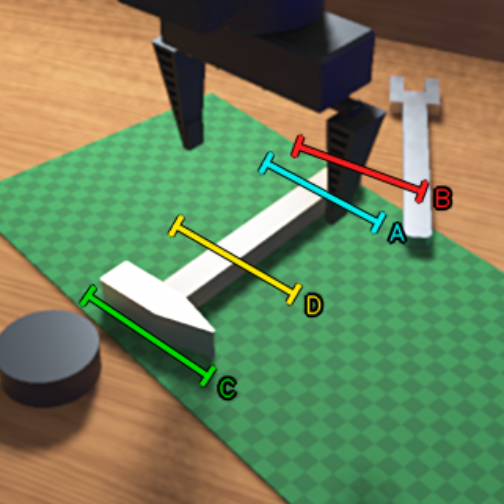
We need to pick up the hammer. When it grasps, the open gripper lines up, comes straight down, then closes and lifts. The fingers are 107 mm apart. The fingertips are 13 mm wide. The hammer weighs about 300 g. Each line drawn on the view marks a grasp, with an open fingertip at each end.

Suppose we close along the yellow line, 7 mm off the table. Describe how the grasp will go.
It's held firmly, and lifts cleanly.
